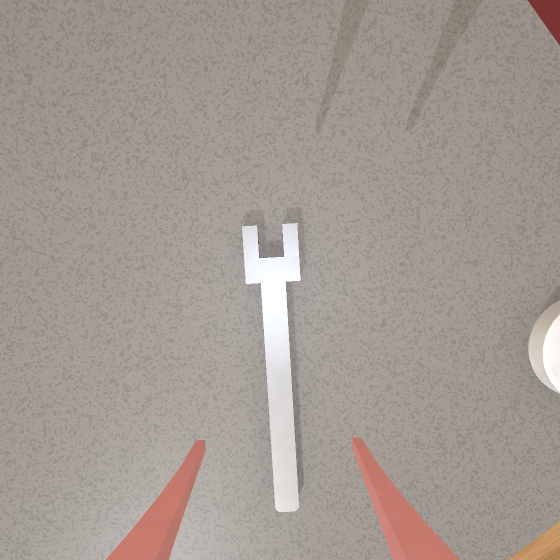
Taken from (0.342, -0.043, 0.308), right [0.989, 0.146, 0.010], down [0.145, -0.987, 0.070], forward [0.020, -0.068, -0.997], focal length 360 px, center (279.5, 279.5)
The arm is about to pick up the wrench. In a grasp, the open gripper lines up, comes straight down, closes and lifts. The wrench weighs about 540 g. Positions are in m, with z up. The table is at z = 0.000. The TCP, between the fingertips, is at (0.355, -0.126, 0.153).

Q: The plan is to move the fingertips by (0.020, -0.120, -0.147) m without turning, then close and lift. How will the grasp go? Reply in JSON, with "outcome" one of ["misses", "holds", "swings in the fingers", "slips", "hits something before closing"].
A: {"outcome": "swings in the fingers"}
